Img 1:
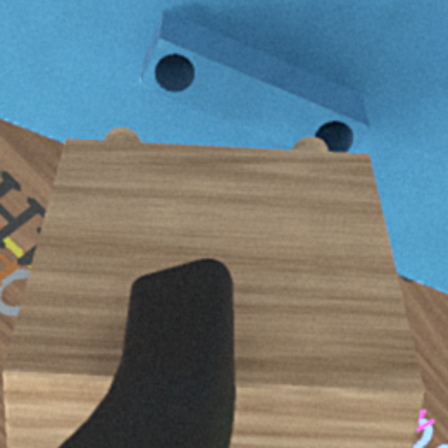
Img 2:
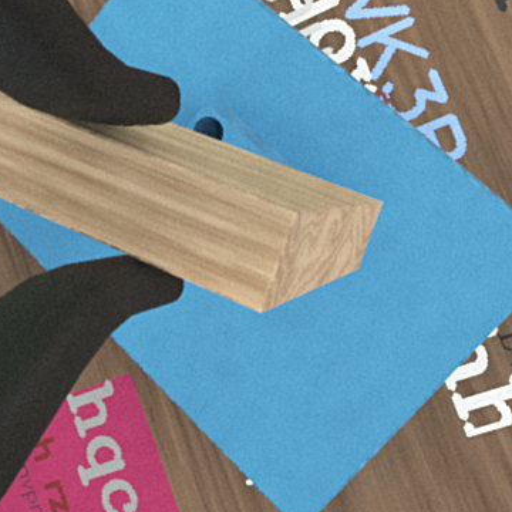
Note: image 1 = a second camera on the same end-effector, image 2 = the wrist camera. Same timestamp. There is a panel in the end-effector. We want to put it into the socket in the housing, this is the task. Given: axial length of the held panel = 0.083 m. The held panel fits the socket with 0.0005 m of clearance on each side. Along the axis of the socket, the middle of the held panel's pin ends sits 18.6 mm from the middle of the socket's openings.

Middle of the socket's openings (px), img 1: (255, 106)
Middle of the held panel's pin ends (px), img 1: (215, 147)
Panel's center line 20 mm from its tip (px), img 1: (215, 197)
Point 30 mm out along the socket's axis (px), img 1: (258, 173)
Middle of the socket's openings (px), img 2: (259, 179)
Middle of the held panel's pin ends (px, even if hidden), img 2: (268, 188)
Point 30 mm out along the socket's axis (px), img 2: (220, 178)
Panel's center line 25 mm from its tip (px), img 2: (234, 188)
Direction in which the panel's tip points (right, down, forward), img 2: [0.37, 0.01, 0.93]
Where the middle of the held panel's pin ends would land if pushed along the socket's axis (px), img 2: (289, 187)
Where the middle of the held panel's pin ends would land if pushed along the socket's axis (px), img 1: (216, 108)

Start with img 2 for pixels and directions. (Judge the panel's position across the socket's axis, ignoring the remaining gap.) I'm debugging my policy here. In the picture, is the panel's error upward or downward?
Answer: Downward

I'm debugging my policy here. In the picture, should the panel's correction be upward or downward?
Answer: Upward

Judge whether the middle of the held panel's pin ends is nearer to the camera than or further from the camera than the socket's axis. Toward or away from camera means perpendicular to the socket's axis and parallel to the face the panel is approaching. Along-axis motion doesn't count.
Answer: Nearer

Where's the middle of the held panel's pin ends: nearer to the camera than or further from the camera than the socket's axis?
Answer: Nearer

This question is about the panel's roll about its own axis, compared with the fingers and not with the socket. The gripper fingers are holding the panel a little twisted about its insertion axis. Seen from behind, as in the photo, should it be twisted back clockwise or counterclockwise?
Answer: Counterclockwise

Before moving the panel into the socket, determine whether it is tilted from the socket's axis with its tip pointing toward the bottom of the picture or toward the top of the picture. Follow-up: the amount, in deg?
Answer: 0°

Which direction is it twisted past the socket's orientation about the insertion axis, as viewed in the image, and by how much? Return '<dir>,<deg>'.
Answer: counterclockwise,21
